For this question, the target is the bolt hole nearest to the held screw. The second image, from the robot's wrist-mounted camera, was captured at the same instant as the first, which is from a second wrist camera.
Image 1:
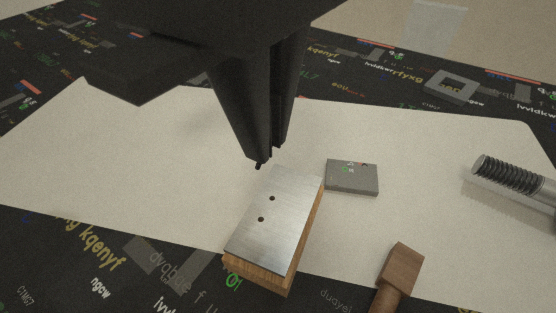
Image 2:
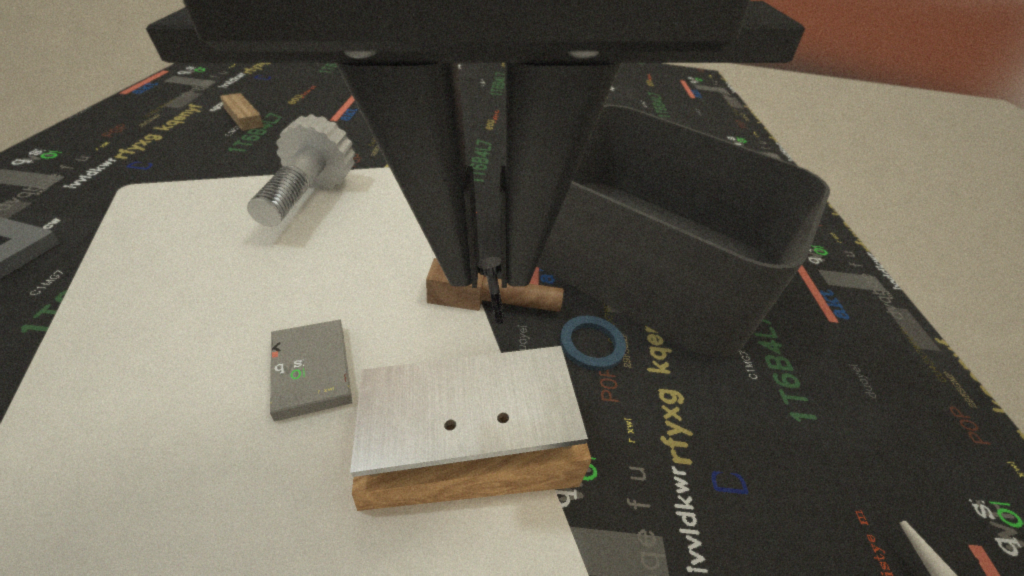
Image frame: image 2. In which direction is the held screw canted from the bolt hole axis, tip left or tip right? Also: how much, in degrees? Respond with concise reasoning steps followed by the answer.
Tip at (500, 321)
10 mm back along its center line: (494, 292)
If it were straight, that would be at (499, 297)
The difference has a component of 4.6 px left
At about 3.54 px/mm, that's 4.6 / 3.54 = 1.3 mm
Its rear end leans asin(1.3 / 10) = 7° that way, so its tip points right
=> right, 7 degrees
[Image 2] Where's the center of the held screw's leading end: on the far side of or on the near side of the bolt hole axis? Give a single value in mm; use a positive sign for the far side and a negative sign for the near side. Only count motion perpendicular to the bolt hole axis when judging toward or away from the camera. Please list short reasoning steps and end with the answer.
Image 2: tip at (500, 321), bolt hole at (503, 417)
Image 1: tip at (257, 168), bolt hole at (260, 219)
Let g be the gap along the axis, d the offset away from image 2's camera, and s the offset to the right in image 2
s ≈ -0.1 mm
In image 2 it looks 27.3 mm out along the axis: 0.5 g + 0.87 d = 27.3
In image 1 it looks 27.7 mm out along the axis: 0.52 g - 0.51 d - 0.69 s = 27.7
Solving: g = 53.7 mm, d = 0.5 mm
=> 0.5
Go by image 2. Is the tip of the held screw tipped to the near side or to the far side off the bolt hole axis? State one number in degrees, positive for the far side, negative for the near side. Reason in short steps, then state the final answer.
Tip at (500, 321)
10 mm back along its center line: (494, 292)
If it were straight, that would be at (499, 297)
The difference has a component of 6.4 px to the far side
At about 2.51 px/mm, that's 6.4 / 2.51 = 2.5 mm
Its rear end leans asin(2.5 / 10) = 14° that way, so its tip points to the near side
=> -14
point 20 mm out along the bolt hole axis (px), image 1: (259, 203)
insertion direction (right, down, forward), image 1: [0.00, 0.71, 0.70]
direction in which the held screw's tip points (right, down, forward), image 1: [-0.29, 0.68, 0.68]
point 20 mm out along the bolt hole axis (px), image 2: (502, 388)
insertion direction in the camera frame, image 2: [0.00, 0.72, 0.70]
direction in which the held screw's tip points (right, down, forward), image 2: [0.14, 0.86, 0.49]
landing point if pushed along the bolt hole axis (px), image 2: (502, 416)
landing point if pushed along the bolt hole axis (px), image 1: (261, 219)
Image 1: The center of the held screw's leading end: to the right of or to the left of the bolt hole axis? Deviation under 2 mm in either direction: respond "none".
none
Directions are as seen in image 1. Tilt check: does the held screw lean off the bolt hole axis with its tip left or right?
left
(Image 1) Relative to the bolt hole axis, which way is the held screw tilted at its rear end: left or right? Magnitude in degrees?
right, 16 degrees
